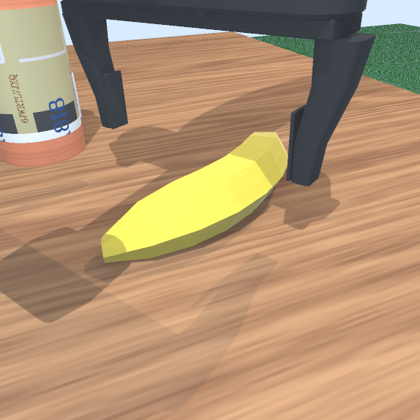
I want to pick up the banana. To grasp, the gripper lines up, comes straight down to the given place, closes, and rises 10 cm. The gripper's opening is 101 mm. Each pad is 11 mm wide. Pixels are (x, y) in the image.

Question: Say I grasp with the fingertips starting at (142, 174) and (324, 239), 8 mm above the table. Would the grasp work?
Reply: Yes
